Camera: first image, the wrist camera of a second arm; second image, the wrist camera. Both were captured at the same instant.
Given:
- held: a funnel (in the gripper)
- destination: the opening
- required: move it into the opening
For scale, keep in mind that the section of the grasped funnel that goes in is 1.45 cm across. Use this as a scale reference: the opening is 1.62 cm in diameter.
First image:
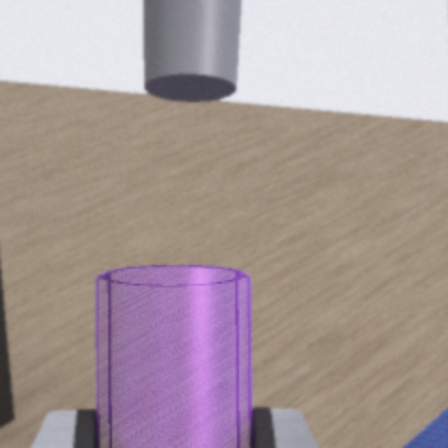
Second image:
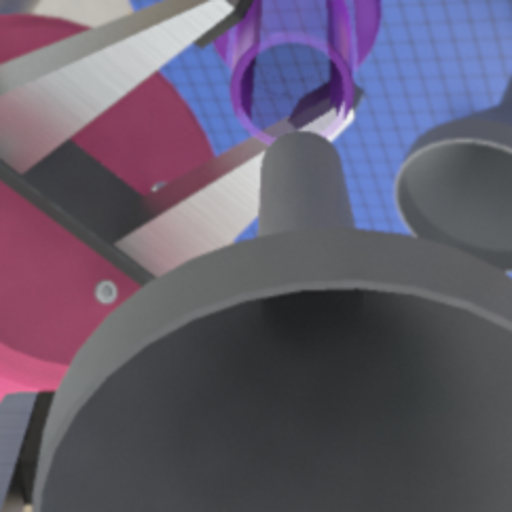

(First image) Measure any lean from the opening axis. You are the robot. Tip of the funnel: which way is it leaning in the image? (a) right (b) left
b

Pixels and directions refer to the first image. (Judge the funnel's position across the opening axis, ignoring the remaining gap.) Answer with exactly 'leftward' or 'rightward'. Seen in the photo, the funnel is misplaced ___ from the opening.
rightward

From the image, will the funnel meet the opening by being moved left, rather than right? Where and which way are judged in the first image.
Yes

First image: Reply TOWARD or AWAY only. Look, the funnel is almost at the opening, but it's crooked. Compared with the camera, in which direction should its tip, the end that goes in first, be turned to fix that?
AWAY

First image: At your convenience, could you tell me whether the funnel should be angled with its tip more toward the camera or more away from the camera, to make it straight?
Away

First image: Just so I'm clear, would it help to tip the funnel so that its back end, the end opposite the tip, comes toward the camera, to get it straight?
Yes
